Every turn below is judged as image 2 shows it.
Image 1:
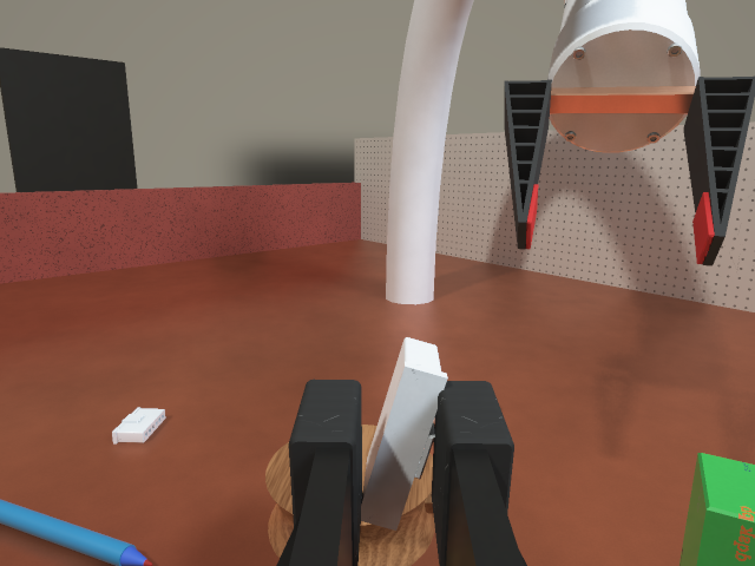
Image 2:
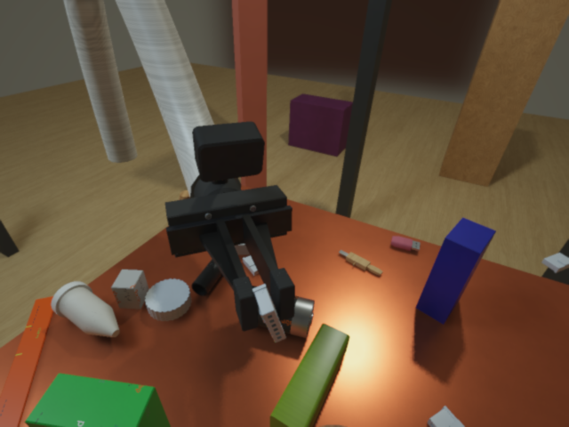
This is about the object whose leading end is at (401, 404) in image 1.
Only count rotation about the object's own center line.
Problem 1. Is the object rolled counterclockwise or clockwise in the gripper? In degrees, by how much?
counterclockwise, 15°

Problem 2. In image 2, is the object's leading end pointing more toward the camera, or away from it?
toward
